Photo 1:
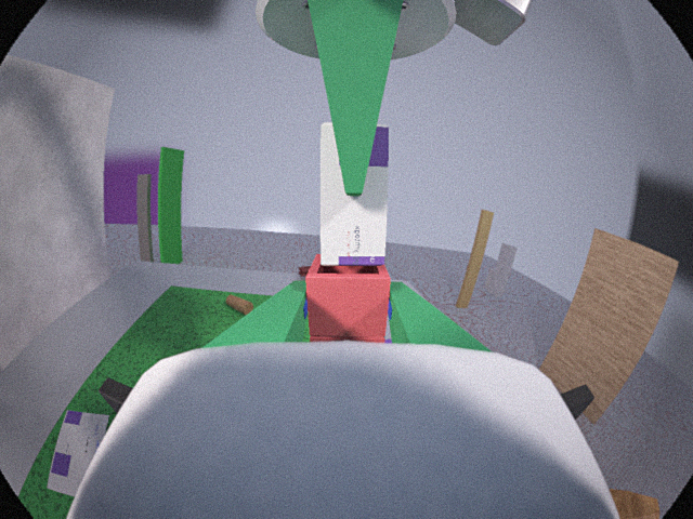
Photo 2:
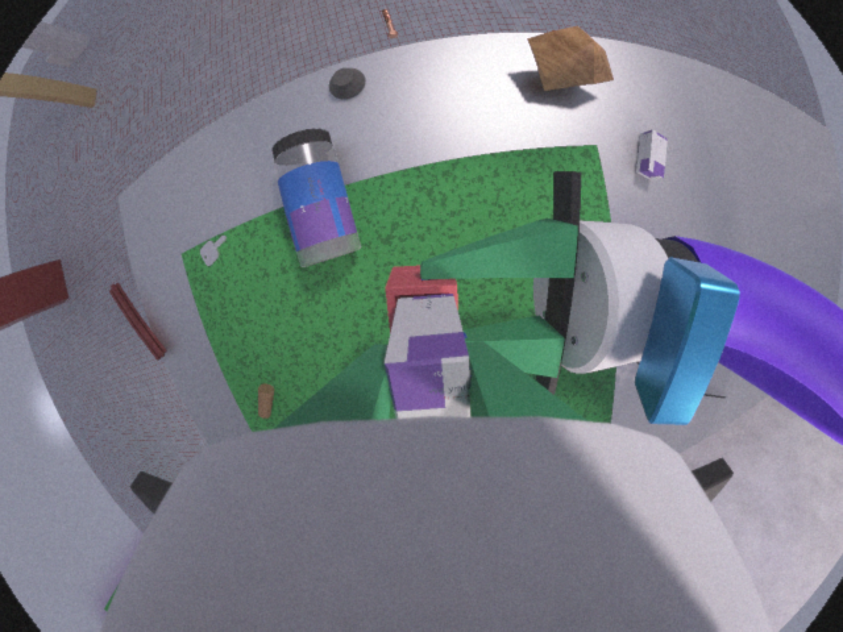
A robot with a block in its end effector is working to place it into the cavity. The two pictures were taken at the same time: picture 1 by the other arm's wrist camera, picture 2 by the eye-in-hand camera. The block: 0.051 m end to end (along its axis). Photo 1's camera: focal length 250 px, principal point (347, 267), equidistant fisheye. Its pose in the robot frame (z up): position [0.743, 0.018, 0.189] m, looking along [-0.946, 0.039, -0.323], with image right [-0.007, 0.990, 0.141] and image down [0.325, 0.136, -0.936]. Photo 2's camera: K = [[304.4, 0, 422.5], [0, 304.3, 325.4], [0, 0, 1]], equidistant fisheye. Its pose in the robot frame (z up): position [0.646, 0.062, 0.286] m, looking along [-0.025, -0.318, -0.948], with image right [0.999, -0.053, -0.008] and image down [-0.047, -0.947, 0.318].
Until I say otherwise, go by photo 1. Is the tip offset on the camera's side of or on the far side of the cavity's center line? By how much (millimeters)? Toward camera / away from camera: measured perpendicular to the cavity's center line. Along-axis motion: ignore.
Camera's side, 2 mm
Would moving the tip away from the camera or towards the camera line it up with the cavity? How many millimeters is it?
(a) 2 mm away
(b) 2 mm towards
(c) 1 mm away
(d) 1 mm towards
a
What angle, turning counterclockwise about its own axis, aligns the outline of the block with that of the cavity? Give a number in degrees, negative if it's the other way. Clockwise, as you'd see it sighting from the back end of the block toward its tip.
-2.9
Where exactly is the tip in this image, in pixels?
(351, 257)
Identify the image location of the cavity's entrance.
(348, 264)
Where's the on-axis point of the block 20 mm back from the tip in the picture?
(351, 208)
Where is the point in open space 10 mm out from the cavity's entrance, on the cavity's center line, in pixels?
(348, 241)
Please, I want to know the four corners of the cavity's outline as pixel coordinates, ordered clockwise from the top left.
(323, 256), (373, 256), (379, 274), (316, 273)
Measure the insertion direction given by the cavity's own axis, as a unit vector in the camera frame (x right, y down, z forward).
[-0.01, 0.95, 0.32]
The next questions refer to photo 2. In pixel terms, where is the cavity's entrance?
(423, 319)
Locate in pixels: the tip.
(428, 320)
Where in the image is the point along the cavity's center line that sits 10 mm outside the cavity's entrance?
(422, 329)
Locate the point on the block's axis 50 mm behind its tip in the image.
(430, 392)
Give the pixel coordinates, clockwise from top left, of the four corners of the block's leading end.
(401, 299), (450, 295), (453, 339), (407, 343)
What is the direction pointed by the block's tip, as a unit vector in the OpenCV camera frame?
[0.00, -0.44, 0.90]
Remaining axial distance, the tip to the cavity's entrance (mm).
4 mm
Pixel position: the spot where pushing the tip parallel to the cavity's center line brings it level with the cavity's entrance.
(428, 316)
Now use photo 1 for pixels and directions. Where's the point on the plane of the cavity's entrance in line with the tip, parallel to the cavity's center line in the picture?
(350, 266)
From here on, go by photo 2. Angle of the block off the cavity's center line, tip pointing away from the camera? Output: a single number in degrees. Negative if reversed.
0.1
